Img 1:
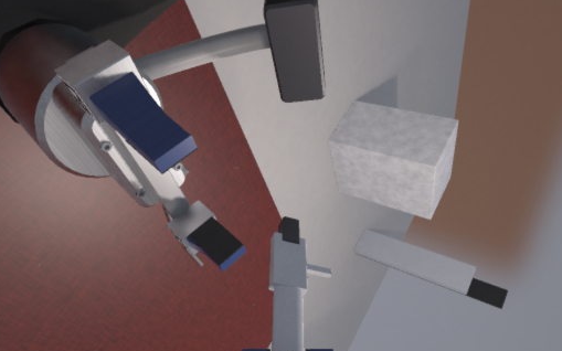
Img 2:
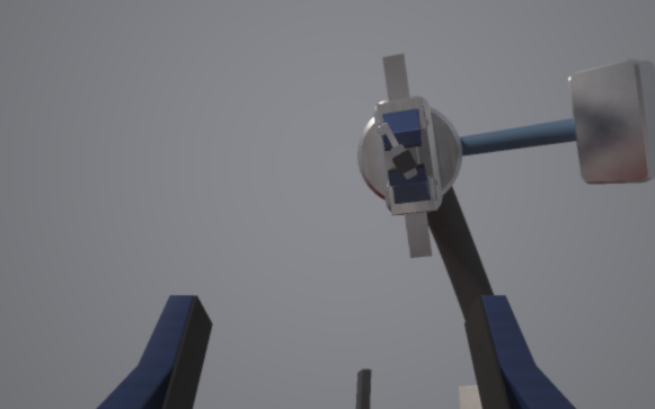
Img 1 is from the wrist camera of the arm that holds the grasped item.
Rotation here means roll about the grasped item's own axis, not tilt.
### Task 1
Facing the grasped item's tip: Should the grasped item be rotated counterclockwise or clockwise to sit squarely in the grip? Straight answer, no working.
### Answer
Clockwise
